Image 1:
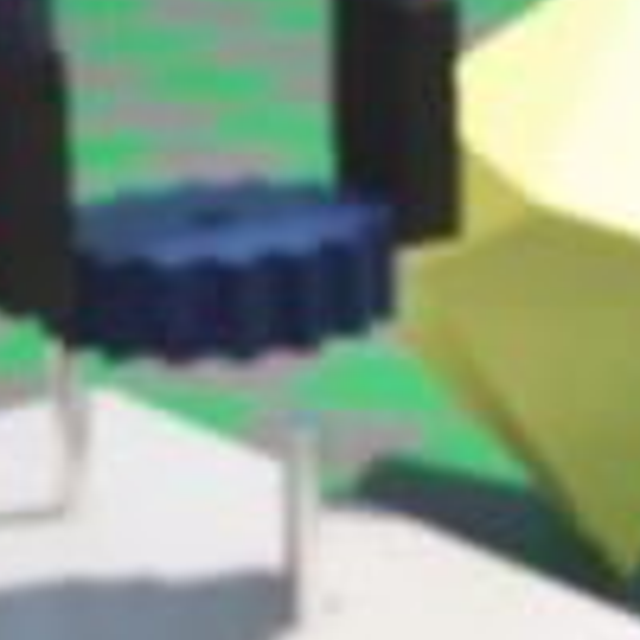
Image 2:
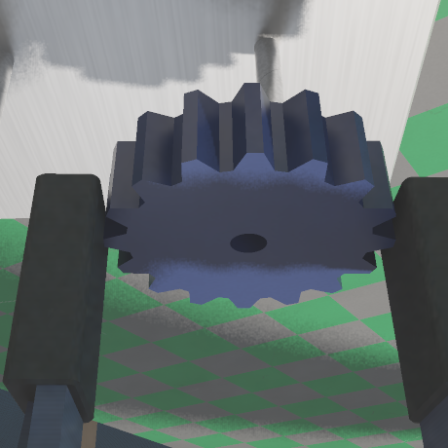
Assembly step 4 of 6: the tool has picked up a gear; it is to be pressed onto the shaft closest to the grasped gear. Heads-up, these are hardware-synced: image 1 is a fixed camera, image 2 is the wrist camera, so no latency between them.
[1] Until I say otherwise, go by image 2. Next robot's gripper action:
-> Tilt the gear's tail end 2 degrees away from the camera, pivoting on its leading end. Move the gear 0.005 m right and 0.009 m away from the camera. Then slide it straight on.
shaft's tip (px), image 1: x=300, y=417
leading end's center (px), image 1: x=219, y=318
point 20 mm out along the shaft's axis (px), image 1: x=296, y=261
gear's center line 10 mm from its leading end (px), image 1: x=214, y=239
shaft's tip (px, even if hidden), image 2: x=274, y=151
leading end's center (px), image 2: x=246, y=177
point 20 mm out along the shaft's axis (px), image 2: x=281, y=246
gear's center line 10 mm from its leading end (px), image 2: x=248, y=228
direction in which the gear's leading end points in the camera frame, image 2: [0.01, -0.79, 0.62]
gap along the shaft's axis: 0.012 m
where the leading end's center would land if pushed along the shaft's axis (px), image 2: x=243, y=122
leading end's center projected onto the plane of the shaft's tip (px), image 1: x=223, y=409
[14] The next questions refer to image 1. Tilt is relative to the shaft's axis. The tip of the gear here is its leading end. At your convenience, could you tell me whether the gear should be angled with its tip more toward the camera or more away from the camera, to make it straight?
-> Away
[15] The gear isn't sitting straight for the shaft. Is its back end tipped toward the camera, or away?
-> Away
